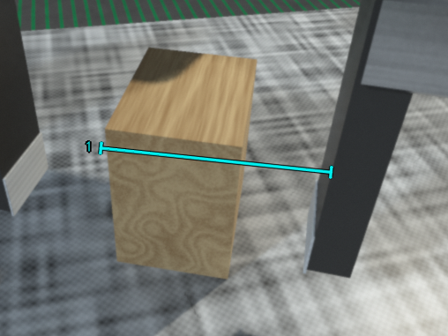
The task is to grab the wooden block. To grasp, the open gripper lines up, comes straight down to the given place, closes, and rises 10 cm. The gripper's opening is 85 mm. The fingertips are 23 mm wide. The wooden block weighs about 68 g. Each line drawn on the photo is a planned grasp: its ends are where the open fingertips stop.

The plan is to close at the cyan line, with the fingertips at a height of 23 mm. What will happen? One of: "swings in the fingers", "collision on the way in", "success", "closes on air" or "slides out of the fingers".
success
